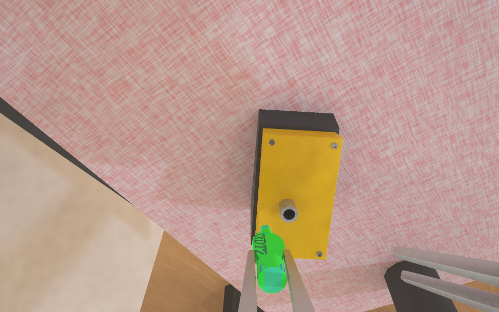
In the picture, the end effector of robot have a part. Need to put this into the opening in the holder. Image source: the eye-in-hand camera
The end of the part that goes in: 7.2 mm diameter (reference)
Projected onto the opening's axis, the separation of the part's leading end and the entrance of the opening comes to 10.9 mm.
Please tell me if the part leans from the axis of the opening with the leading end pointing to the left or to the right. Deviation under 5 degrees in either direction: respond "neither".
neither

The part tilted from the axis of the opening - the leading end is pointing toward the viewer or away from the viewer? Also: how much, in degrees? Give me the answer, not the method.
3.7 degrees away

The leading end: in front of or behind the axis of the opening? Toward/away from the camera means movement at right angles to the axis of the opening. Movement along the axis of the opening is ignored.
Behind

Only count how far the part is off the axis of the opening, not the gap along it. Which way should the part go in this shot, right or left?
It should go right.

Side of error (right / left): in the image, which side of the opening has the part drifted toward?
Left
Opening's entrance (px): (289, 214)
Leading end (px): (265, 229)
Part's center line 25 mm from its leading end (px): (267, 248)
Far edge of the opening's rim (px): (290, 219)
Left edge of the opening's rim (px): (283, 215)
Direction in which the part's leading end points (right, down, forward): [-0.01, -0.21, 0.98]
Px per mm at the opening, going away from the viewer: 1.3
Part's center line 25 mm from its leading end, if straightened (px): (267, 251)
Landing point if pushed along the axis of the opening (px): (264, 221)
